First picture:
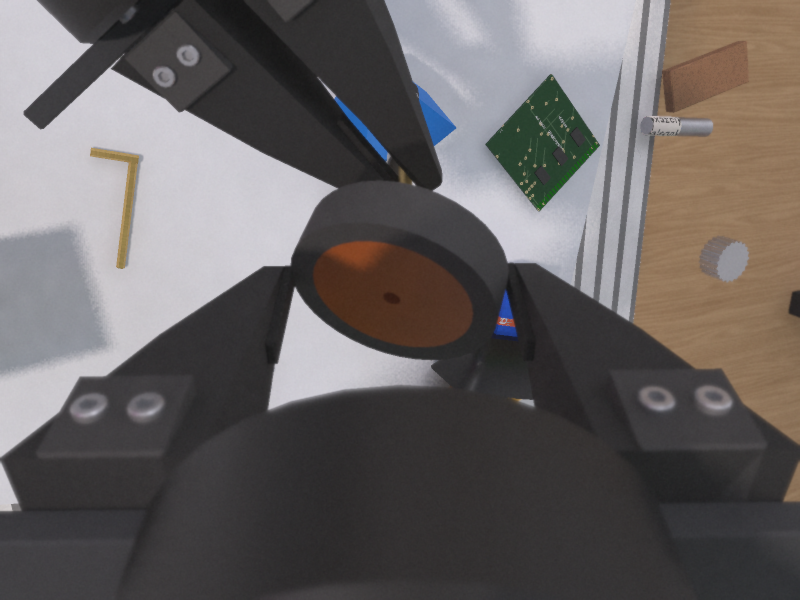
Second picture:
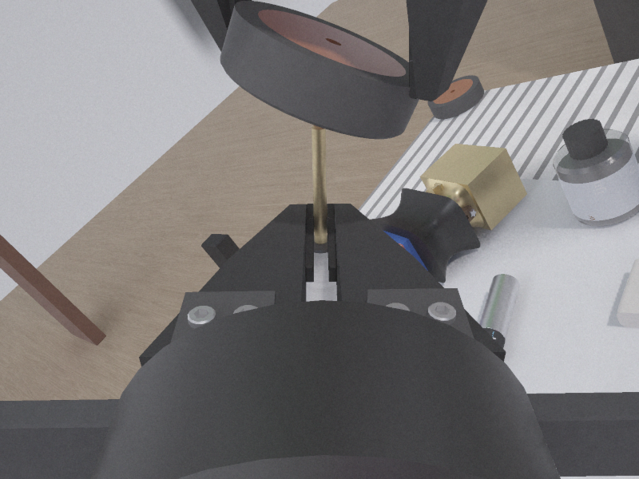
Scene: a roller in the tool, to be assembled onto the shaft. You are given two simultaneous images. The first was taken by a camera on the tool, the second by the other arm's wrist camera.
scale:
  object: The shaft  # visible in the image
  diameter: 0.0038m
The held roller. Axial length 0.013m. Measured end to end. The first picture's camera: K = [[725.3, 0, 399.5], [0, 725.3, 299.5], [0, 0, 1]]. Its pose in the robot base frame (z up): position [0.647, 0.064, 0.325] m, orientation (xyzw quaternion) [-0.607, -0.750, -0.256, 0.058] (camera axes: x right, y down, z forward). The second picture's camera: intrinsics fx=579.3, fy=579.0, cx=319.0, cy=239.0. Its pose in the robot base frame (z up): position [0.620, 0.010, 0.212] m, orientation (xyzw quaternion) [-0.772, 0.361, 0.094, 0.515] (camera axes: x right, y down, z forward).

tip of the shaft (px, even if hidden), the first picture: (406, 239)
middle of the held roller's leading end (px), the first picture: (407, 255)
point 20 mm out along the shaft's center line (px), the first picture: (408, 290)
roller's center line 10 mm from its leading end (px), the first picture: (395, 287)
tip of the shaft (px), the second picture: (318, 125)
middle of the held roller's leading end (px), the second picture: (314, 93)
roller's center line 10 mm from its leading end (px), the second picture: (328, 54)
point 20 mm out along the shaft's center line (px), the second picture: (317, 45)
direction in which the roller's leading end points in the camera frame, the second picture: [-0.35, 0.81, 0.48]
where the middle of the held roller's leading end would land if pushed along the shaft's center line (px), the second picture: (315, 126)
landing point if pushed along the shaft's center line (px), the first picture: (406, 234)
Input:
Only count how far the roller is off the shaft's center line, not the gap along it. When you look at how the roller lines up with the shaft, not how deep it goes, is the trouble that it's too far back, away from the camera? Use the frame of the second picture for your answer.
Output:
No
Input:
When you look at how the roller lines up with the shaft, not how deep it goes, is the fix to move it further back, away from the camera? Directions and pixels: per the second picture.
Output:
Yes
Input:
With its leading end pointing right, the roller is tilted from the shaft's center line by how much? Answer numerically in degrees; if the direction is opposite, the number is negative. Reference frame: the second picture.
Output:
-22
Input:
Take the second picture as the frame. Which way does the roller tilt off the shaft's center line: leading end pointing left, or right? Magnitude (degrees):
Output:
22° left
